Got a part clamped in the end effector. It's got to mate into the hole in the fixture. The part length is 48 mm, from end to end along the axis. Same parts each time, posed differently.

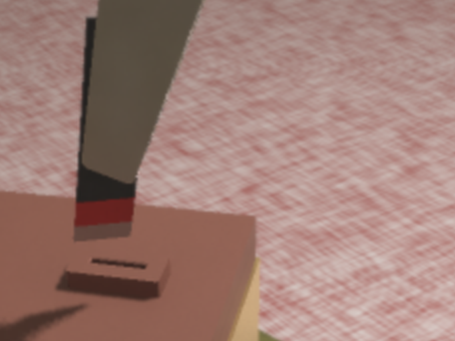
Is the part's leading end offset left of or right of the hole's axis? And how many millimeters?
2.6 mm left

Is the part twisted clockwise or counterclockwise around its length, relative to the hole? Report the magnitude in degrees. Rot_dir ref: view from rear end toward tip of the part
28 degrees counterclockwise

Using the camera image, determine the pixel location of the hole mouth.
(118, 262)

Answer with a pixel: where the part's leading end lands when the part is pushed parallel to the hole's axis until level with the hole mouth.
(106, 283)

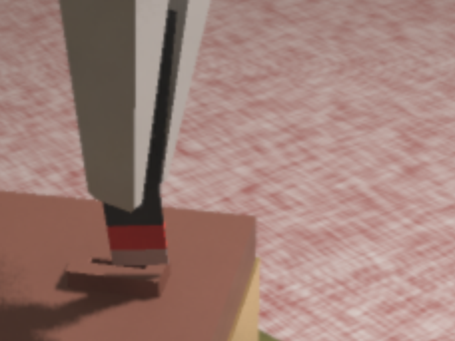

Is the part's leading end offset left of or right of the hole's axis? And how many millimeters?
4.4 mm right

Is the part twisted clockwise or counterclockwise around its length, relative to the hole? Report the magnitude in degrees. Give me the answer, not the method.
11 degrees counterclockwise

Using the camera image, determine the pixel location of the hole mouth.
(118, 262)

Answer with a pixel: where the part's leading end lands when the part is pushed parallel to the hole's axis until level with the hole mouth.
(141, 273)
